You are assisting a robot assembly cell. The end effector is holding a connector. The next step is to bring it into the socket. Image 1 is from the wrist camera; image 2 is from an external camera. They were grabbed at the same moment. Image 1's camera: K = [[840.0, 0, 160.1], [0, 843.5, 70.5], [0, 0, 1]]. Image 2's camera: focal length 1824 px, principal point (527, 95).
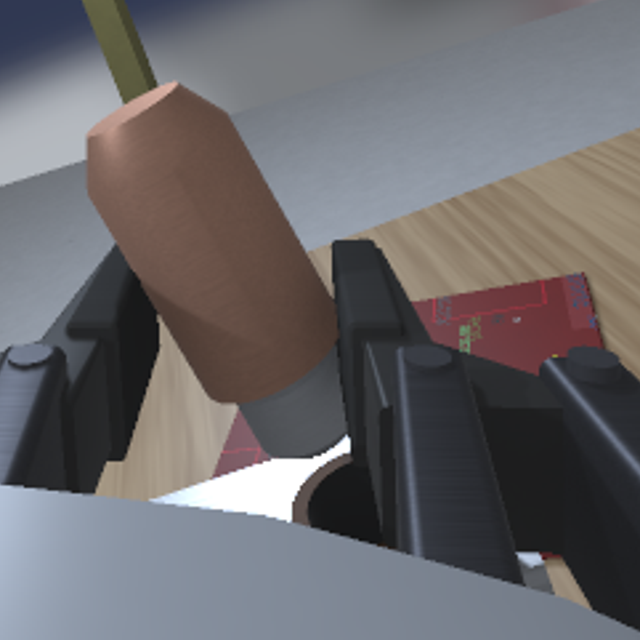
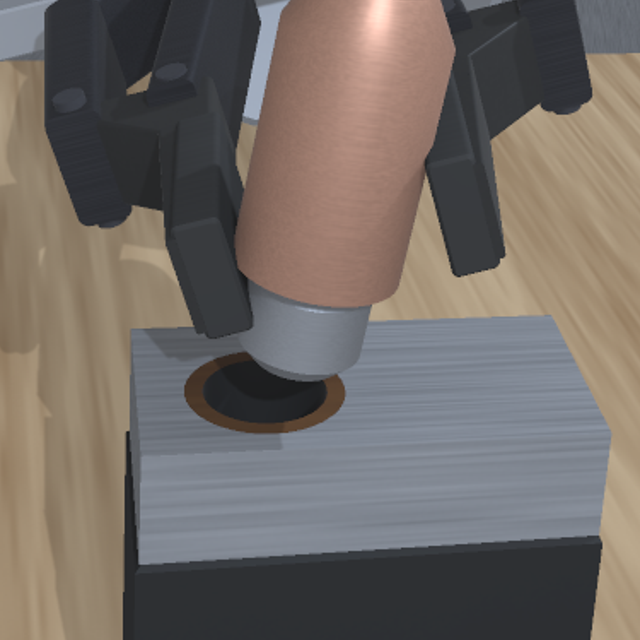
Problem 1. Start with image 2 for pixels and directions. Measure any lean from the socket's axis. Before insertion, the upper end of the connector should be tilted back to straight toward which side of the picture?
Left
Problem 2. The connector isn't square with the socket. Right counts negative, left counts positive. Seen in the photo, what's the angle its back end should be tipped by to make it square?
8.5°
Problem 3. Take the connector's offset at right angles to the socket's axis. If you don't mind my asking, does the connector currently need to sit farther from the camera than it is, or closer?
farther
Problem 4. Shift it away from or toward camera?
Away
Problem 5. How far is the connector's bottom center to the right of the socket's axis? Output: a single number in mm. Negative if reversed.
3.8
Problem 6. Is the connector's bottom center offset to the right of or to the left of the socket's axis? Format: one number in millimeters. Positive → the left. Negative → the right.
-3.8
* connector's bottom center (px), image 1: (318, 429)
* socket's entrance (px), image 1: (365, 499)
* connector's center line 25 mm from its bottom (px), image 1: (234, 284)
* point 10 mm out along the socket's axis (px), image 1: (341, 437)
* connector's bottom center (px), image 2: (295, 358)
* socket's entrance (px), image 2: (265, 390)
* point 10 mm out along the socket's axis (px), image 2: (268, 326)
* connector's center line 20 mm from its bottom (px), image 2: (325, 224)
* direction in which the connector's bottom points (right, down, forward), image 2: [-0.24, 0.91, 0.33]
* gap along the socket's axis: 8.3 mm
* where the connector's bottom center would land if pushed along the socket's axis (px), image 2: (292, 412)
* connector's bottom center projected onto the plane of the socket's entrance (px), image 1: (337, 478)
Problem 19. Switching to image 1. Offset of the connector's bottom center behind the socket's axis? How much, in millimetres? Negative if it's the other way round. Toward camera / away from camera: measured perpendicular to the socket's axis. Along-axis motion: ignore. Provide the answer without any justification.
6.1
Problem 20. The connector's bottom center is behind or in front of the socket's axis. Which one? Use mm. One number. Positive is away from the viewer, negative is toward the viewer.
6.1
